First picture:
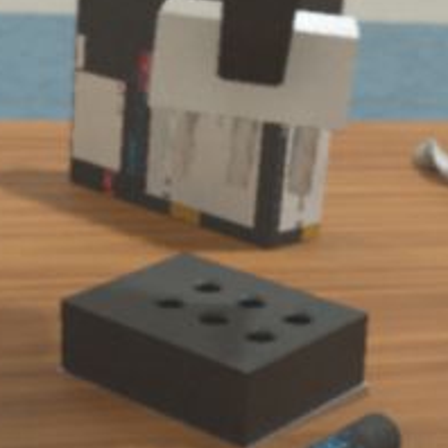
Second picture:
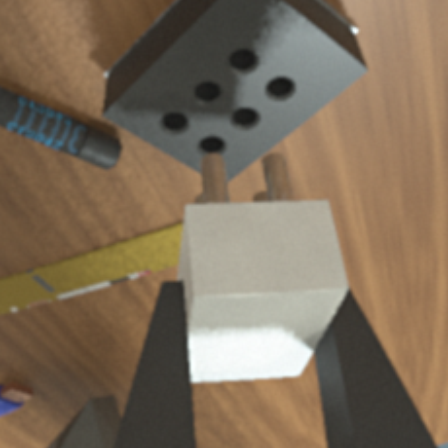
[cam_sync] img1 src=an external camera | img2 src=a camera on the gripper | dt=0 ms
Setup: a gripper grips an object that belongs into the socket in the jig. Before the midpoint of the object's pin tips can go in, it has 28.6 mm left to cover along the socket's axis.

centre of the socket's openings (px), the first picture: (233, 309)
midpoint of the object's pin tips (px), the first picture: (238, 177)
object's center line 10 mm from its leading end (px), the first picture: (245, 128)
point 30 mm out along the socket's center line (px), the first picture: (237, 170)
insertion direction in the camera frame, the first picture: [-0.02, 0.93, 0.37]
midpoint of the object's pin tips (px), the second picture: (235, 198)
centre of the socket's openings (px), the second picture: (226, 106)
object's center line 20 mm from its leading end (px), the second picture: (247, 283)
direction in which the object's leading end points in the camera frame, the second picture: [-0.02, -0.74, 0.68]
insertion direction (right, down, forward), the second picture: [0.06, -0.67, 0.74]
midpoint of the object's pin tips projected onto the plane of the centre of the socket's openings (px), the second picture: (227, 107)
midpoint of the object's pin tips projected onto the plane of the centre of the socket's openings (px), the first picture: (234, 309)
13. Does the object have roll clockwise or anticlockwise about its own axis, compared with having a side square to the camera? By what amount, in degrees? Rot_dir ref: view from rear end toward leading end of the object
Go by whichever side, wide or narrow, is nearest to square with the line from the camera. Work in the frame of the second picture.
12° clockwise
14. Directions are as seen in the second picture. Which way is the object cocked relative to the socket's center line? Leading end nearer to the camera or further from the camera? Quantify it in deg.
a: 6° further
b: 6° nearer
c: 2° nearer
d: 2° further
b
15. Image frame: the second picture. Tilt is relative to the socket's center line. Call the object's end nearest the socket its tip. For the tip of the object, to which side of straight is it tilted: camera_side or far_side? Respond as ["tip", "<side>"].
["tip", "camera_side"]
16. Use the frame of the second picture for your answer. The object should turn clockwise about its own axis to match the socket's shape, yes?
yes
